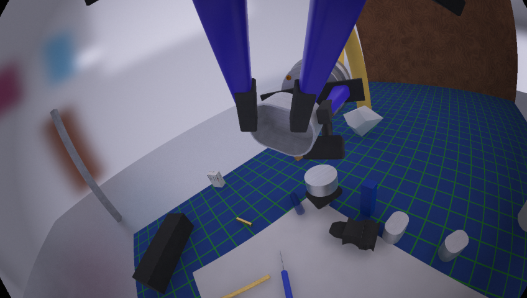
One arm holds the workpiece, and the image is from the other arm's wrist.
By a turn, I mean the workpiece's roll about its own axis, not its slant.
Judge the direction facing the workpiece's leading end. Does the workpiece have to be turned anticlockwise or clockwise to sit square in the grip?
anticlockwise
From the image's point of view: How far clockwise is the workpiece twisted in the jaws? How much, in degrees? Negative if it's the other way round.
+25.1
